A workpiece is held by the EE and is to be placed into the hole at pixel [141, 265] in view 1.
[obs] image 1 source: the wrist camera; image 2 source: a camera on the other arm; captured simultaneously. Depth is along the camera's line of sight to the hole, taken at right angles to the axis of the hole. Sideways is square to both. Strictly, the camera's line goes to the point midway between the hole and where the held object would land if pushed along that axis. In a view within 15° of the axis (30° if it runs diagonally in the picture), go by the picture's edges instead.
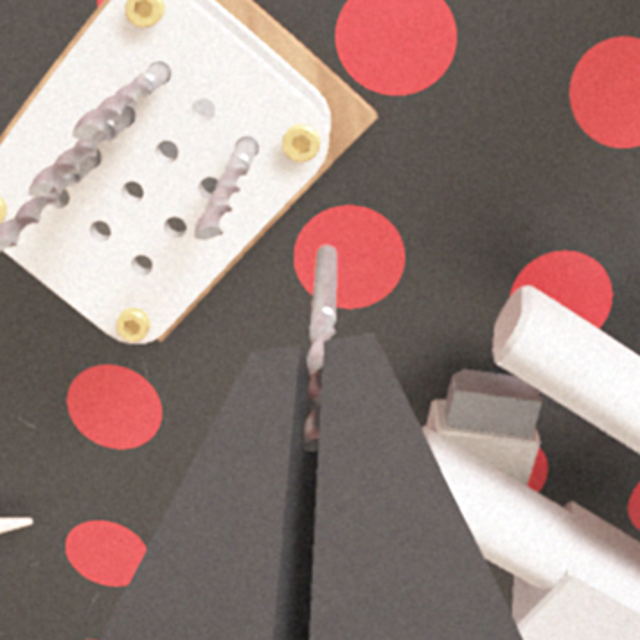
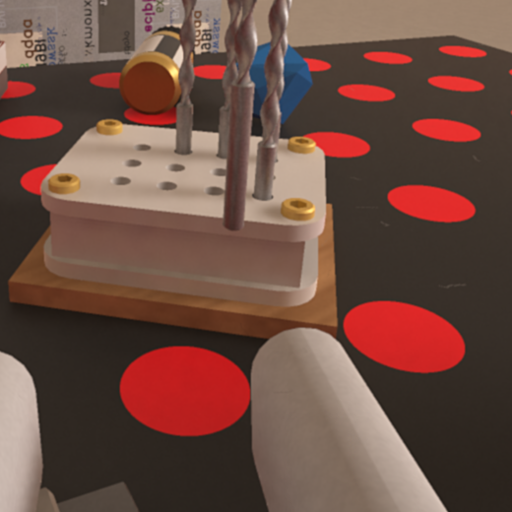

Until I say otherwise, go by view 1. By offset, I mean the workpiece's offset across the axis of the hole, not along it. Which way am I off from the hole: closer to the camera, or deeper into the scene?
Closer to the camera.
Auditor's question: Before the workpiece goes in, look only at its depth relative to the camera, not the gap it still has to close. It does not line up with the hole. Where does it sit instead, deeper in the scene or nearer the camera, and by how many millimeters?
Nearer the camera, 15.4 mm
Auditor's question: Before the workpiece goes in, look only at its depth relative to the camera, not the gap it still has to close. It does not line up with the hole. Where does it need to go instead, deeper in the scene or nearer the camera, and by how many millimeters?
Deeper in the scene, 15.4 mm
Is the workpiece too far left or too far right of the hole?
right
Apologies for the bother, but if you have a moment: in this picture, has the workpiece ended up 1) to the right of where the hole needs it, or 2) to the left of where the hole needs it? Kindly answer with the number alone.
1
